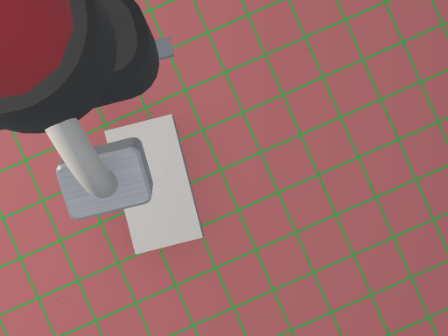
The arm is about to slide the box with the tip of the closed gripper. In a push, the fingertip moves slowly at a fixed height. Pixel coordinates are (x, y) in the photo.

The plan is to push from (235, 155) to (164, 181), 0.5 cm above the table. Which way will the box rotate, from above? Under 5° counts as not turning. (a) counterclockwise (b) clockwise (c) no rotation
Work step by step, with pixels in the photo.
In the photo, it goes mostly left.
The center of mass is at (155, 184).
The push's line passes through the center of mass.
Pushing left, through the center of mass, slides it with almost no turn.
Answer: c
